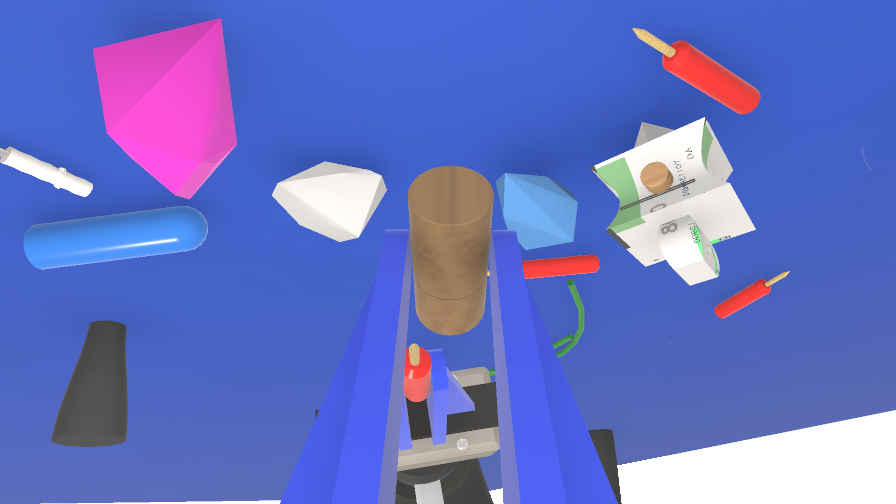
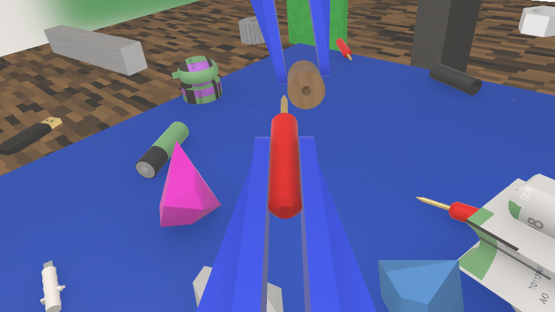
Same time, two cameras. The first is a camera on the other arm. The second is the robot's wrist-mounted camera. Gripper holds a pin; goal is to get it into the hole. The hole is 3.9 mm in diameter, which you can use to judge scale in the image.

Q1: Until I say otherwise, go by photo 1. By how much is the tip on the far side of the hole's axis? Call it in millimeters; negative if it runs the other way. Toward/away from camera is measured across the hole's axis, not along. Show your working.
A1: Photo 1: tip at [413, 344], hole at [450, 305]
Photo 2: tip at [284, 95], hole at [306, 90]
Let g be the gap along the axis, d the offset away from photo 1's camera, and s the offset to the right in photo 1
s ≈ -8.7 mm
In photo 1 it looks 9.3 mm out along the axis: 0.58 g - 0.82 d - 0.05 s = 9.3
In photo 2 it looks -0.2 mm out along the axis: 0.21 g + 0.97 d + 0.09 s = -0.2
Solving: g = 12.4 mm, d = -2.1 mm
So: -2.1

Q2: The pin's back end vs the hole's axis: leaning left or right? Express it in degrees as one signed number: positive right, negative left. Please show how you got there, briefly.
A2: Tip at [413, 344]
50 mm back along its center line: [416, 384]
If it were straight, that would be at [420, 432]
The difference has a component of 3.4 px left
At about 3.25 px/mm, that's 3.4 / 3.25 = 1.0 mm
Its back end leans asin(1.0 / 50) = 1° that way, so its tip points right
So: -1

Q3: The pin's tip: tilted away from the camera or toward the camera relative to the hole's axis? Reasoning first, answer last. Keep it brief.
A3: Tip at [413, 344]
50 mm back along its center line: [416, 384]
If it were straight, that would be at [420, 432]
The difference has a component of 45.0 px away from the camera
At about 3.01 px/mm, that's 45.0 / 3.01 = 15.0 mm
Its back end leans asin(15.0 / 50) = 17° that way, so its tip points toward the camera
So: toward
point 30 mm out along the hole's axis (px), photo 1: [449, 371]
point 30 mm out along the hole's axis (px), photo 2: [310, 109]
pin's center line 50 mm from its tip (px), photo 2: [284, 187]
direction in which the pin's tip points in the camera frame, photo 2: [0.02, -0.64, 0.77]
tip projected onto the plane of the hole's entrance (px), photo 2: [284, 88]
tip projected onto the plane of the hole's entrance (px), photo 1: [411, 315]

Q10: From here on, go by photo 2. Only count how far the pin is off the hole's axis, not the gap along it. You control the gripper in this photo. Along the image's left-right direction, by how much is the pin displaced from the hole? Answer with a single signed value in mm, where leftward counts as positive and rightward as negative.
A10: +8.9 mm

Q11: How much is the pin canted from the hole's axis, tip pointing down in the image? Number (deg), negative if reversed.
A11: -17
